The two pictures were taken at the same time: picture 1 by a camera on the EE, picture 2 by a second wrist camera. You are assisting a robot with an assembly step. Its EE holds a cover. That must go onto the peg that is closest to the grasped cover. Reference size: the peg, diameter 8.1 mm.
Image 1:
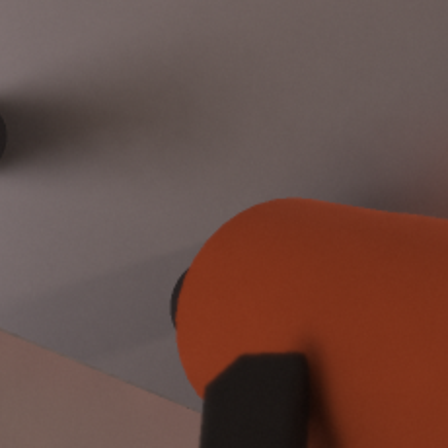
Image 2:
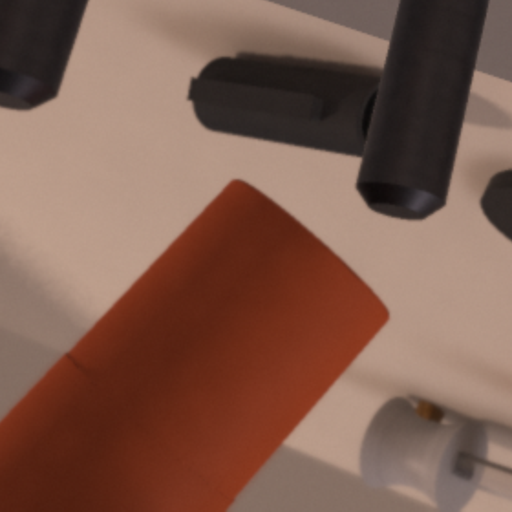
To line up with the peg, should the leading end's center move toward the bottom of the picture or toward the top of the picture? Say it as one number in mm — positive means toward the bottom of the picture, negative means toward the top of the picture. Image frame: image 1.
0
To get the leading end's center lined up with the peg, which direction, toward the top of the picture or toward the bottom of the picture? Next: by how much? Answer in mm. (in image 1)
0 mm
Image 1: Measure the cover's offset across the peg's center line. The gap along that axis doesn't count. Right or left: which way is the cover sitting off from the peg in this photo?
right
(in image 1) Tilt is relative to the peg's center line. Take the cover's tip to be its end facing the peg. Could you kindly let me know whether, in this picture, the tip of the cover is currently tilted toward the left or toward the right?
The tip is tilted toward the left.
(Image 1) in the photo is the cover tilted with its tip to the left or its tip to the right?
left
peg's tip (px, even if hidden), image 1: (215, 308)
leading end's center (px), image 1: (286, 313)
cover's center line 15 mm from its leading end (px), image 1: (363, 340)
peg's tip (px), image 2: (396, 212)
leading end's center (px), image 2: (312, 247)
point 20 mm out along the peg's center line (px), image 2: (343, 445)
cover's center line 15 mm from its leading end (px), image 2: (188, 385)
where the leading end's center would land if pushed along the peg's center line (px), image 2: (325, 198)
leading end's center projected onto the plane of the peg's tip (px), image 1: (293, 305)
